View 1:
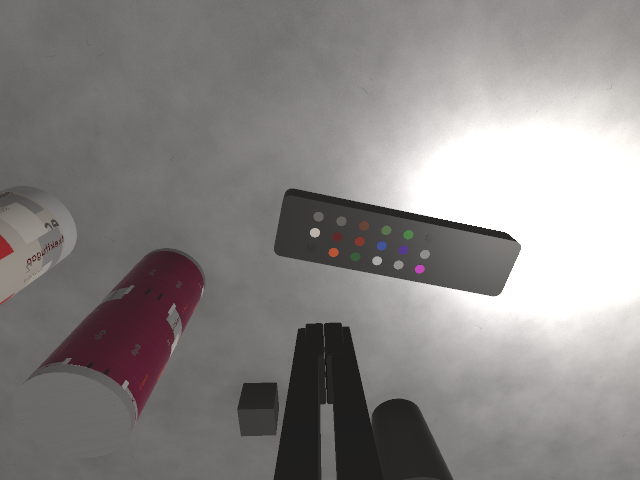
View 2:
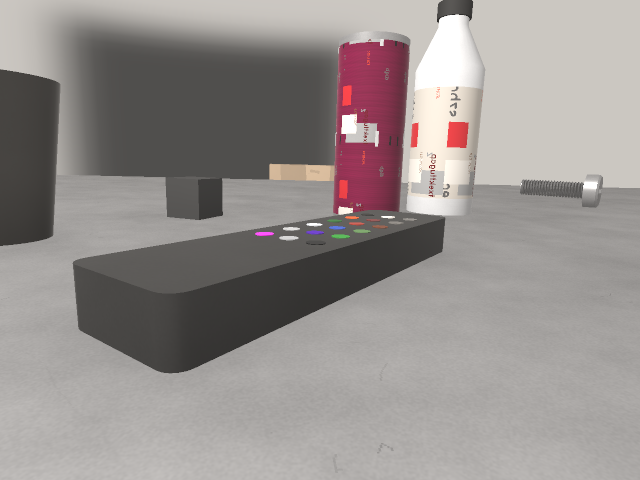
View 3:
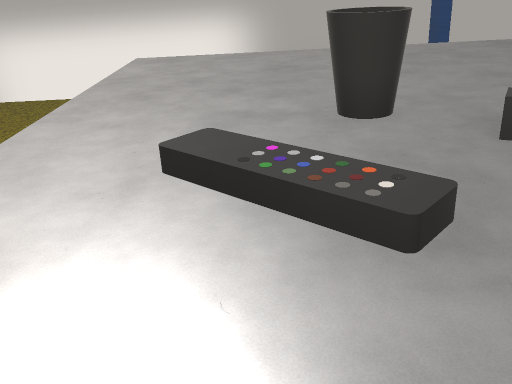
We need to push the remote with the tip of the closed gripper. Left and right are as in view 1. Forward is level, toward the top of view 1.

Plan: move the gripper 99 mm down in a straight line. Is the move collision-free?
Yes
